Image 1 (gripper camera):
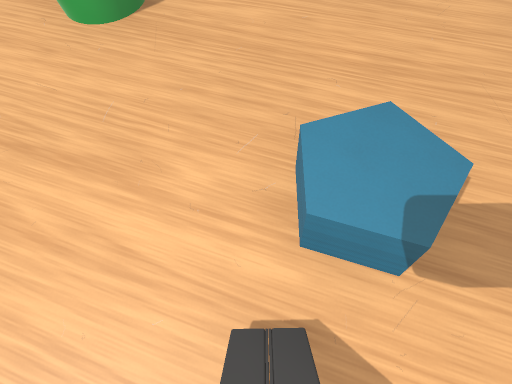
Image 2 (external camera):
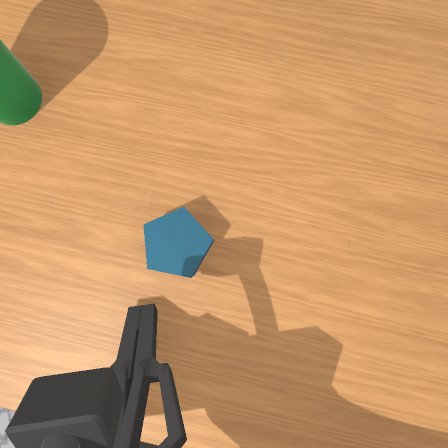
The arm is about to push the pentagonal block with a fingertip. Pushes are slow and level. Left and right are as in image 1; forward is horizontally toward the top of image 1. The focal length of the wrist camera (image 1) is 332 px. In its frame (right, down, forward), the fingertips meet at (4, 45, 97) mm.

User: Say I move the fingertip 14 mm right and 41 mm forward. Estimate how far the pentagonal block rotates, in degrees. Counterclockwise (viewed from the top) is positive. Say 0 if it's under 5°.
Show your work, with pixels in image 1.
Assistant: The push goes from (268, 345) to (304, 218).
In image 1, it goes mostly up.
The center of mass is at (368, 186). Projected to the push's height, it's at (363, 196).
The push's line passes left of the center of mass.
Pushing up, left of the center of mass, turns it clockwise.
Answer: -13
